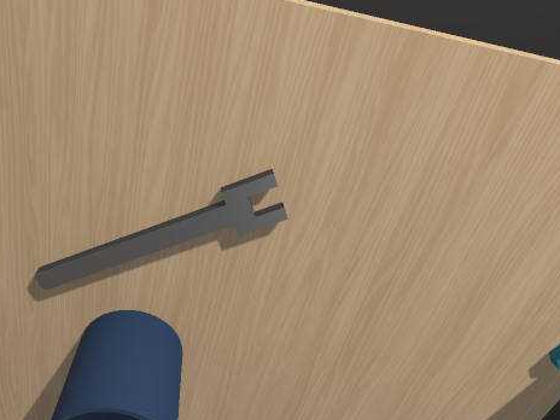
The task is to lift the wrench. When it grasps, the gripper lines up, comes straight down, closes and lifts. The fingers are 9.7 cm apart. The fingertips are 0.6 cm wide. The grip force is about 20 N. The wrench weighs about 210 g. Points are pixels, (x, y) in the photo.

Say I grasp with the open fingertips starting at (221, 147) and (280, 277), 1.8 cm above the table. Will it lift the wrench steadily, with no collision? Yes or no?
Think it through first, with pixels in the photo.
Way in: clear.
Between the pads: nothing. They close 1.0 cm short of it.
Answer: No
